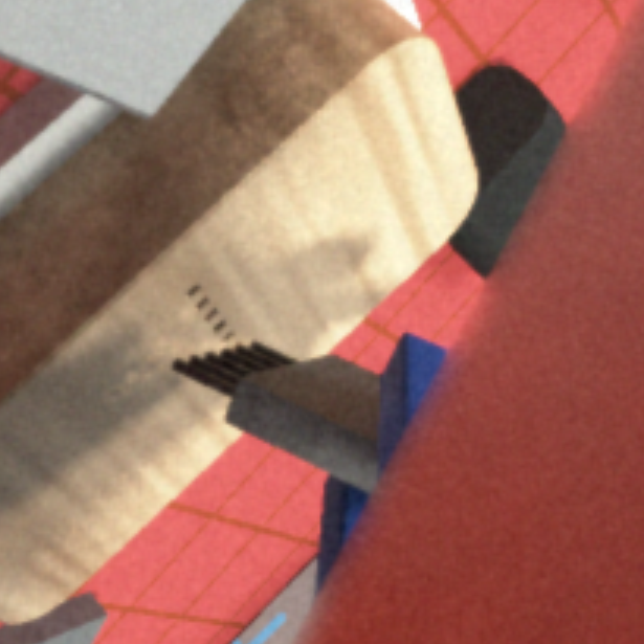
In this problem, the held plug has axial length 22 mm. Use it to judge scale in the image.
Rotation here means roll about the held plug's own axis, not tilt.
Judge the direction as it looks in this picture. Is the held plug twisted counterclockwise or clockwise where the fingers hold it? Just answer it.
Clockwise
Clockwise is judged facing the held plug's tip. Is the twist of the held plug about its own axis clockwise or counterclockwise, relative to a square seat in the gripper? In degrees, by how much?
Counterclockwise, 7°
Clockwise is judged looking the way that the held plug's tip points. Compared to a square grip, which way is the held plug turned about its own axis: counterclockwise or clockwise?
Clockwise
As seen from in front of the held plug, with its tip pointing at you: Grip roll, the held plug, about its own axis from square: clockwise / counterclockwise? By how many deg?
Counterclockwise, 7°
